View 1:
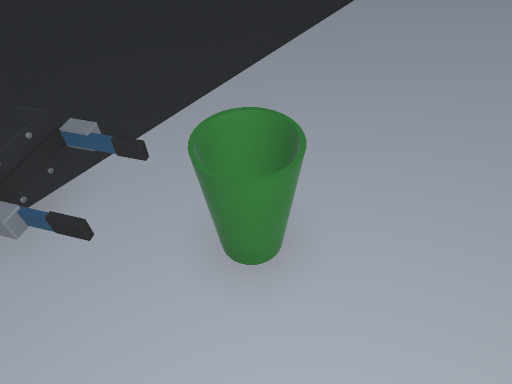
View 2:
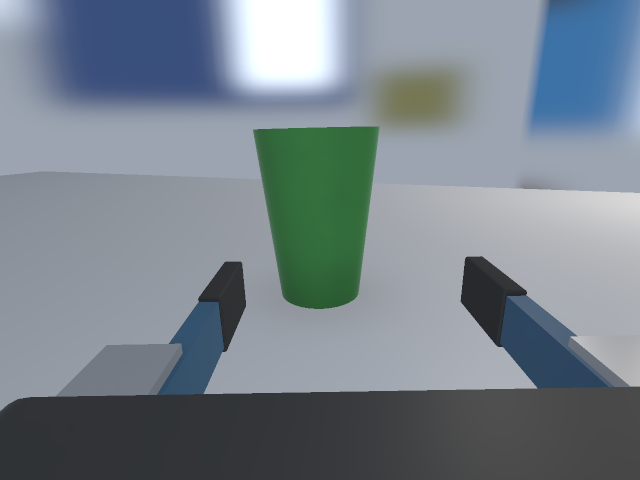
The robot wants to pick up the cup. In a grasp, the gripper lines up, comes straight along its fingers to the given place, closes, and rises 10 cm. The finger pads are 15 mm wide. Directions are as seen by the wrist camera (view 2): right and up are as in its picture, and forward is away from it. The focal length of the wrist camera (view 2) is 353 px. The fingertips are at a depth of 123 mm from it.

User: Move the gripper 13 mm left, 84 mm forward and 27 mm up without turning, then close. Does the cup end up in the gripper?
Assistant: Yes.

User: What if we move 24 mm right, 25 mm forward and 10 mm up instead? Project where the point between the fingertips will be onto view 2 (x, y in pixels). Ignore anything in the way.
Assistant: (405, 252)

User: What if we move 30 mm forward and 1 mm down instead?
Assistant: (346, 275)

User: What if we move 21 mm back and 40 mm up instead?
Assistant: (359, 152)

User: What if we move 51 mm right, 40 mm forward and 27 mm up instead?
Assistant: (455, 213)

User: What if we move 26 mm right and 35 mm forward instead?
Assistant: (404, 273)

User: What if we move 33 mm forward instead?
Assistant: (346, 273)

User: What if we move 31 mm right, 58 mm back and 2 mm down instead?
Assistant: (547, 332)

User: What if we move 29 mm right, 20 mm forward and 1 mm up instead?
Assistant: (420, 273)
